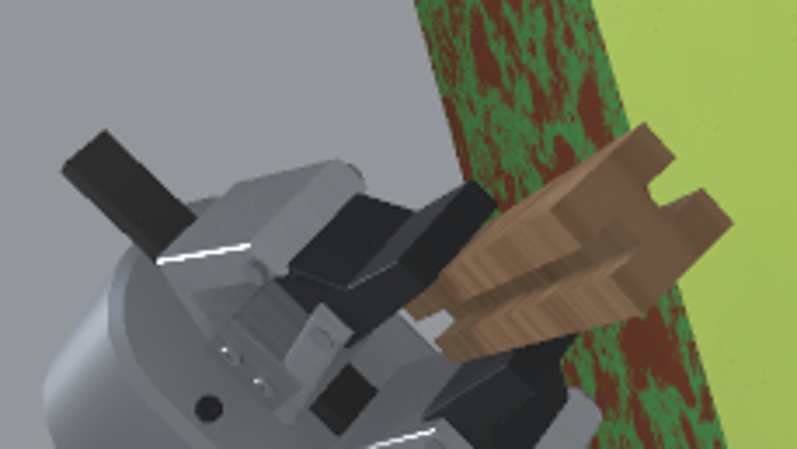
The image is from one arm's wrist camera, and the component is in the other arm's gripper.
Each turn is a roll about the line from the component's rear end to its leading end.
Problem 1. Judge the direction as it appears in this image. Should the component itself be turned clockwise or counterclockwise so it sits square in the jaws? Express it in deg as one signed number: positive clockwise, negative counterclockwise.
-4

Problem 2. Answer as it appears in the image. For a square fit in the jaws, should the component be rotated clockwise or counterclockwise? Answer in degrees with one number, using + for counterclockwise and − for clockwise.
4

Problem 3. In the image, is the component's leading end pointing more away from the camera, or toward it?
toward

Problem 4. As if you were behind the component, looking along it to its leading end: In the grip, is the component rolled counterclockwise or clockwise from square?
counterclockwise
